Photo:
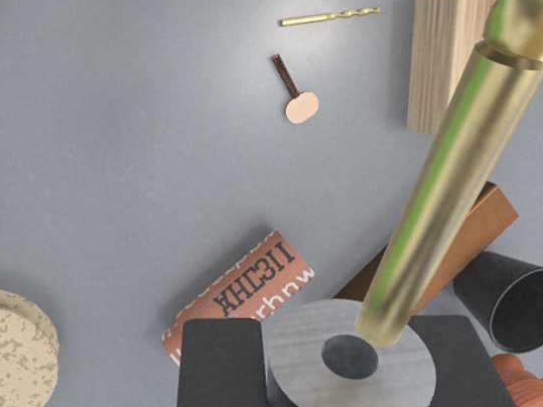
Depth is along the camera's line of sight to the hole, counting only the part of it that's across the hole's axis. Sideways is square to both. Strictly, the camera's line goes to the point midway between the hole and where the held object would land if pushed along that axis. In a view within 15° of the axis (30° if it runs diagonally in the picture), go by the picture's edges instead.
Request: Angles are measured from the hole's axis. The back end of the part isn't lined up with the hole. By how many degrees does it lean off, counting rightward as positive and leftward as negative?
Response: +8.0°

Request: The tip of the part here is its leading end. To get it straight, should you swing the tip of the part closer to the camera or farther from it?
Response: closer

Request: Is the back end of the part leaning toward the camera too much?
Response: Yes

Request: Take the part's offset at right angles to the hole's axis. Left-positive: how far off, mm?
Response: -1.7 mm

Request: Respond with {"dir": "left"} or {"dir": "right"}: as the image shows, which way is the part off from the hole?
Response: {"dir": "right"}

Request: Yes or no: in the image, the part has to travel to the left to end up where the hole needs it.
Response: Yes
